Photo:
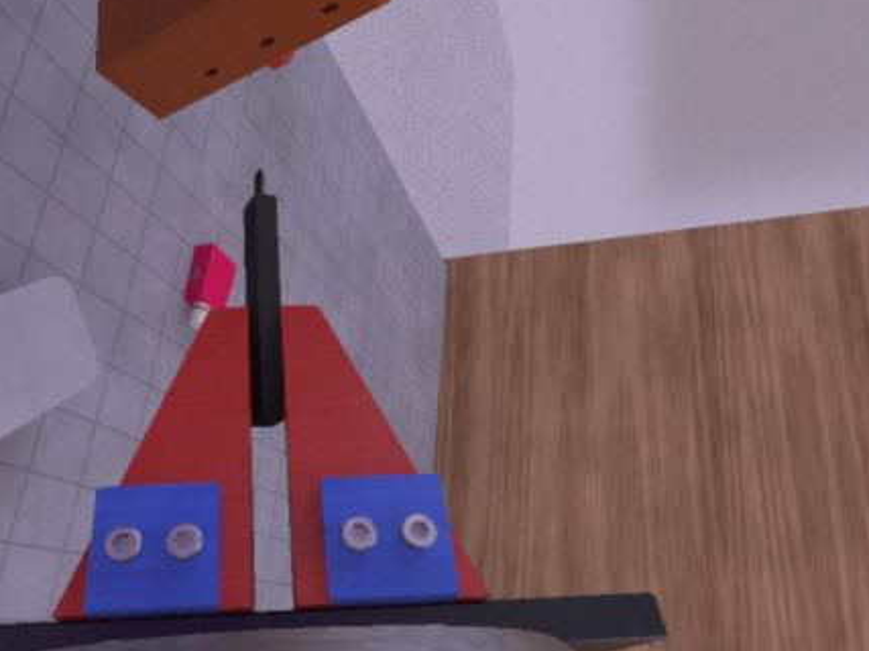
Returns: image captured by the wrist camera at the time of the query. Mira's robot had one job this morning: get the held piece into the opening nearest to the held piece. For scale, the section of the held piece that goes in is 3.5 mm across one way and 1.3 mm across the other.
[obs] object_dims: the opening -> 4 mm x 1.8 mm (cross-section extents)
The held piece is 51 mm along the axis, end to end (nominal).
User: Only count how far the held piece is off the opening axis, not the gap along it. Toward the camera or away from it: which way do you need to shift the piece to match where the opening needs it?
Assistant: Toward

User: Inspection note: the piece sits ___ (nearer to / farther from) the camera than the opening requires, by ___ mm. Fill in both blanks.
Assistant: Farther from, 2 mm

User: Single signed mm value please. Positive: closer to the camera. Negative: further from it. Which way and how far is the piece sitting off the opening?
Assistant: -2

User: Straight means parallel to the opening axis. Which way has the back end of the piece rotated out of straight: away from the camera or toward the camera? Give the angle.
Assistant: Toward the camera, 2°

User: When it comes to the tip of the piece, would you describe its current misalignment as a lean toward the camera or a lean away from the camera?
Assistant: Away

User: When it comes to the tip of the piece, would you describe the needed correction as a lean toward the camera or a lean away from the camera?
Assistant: Toward

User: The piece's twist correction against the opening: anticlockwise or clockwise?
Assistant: The twist correction is clockwise.

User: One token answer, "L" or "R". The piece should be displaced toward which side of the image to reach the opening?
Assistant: R

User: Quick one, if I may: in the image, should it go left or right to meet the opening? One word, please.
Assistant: right

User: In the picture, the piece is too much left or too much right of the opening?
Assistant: Too much left
